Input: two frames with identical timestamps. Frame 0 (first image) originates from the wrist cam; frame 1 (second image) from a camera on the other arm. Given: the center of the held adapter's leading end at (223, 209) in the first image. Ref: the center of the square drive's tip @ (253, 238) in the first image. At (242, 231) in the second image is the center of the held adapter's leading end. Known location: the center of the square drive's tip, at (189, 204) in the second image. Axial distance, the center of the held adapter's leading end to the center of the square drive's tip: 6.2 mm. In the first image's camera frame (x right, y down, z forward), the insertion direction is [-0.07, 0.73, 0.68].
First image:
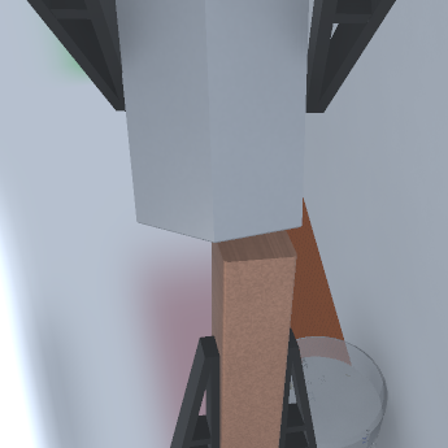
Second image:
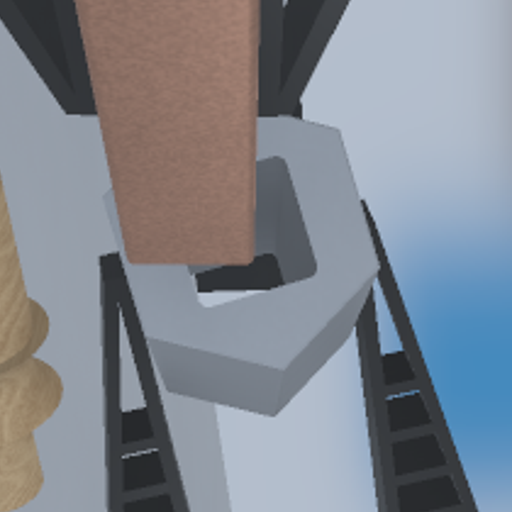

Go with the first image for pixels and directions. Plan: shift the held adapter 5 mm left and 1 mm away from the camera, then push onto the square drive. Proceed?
No. That move goes the wrong way. Tilt the held adapter's rear end 3° right and 10° toward the camera, pivoting on its leading end. Twist it 16° counterclockwise, as seen from its rear end. Shift the held adapter 5 mm right and 1 mm away from the camera. Then slide it straight on.
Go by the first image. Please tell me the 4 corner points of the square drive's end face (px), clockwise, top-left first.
(210, 222), (280, 217), (298, 256), (223, 262)
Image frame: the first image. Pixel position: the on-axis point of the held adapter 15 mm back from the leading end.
(220, 114)
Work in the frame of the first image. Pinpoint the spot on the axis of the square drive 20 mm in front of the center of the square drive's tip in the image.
(258, 127)
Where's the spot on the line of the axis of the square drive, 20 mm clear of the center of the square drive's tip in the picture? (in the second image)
(196, 284)
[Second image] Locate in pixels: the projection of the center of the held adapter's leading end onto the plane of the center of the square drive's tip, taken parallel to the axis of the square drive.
(242, 204)
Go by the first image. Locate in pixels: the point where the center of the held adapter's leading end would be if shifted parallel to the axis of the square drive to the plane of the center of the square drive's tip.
(223, 241)
